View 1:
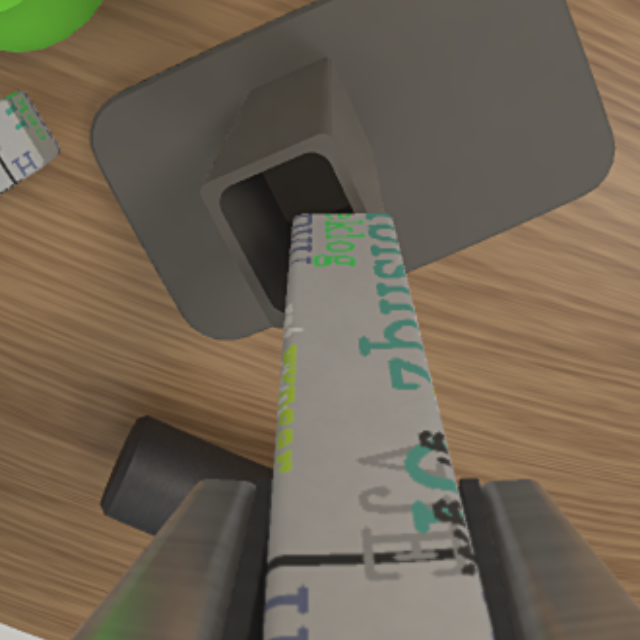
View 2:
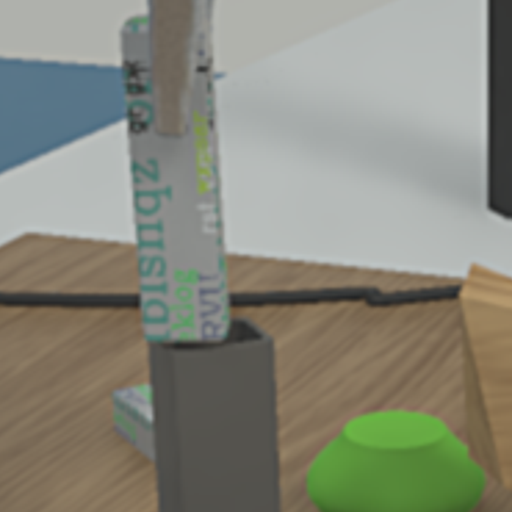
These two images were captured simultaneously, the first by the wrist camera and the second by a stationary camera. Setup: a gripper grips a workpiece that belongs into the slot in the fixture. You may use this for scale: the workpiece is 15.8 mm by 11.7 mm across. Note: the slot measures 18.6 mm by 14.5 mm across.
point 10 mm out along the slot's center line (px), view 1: [296, 271]
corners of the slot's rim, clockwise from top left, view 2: [153, 330], [242, 318], [267, 339], [176, 352]
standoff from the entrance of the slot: 1.9 mm
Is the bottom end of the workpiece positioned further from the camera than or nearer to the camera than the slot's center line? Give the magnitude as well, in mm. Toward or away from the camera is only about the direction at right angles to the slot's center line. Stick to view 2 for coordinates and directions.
4.8 mm nearer
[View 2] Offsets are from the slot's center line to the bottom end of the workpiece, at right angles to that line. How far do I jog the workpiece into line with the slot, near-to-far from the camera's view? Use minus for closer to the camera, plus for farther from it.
+4.8 mm
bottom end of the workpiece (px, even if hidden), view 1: [343, 271]
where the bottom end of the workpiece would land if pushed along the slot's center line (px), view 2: [188, 343]
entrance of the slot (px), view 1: [299, 236]
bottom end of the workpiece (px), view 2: [187, 334]
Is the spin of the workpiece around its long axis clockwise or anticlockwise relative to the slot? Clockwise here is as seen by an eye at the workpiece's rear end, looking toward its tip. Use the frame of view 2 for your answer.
clockwise
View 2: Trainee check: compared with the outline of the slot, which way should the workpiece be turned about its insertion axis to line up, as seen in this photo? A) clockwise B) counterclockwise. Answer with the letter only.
B
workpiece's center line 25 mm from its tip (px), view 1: [351, 389]
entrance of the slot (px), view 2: [210, 334]
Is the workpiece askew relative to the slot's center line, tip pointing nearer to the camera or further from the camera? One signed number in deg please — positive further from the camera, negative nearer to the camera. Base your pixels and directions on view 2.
1
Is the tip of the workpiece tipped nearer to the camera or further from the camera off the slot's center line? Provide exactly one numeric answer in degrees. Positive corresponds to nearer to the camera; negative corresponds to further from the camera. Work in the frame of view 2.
-1
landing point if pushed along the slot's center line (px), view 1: [342, 264]
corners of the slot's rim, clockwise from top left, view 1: [212, 193], [322, 145], [384, 276], [279, 318]
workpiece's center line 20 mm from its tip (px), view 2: [180, 235]
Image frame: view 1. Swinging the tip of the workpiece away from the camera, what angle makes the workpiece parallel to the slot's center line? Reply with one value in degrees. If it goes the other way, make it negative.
1
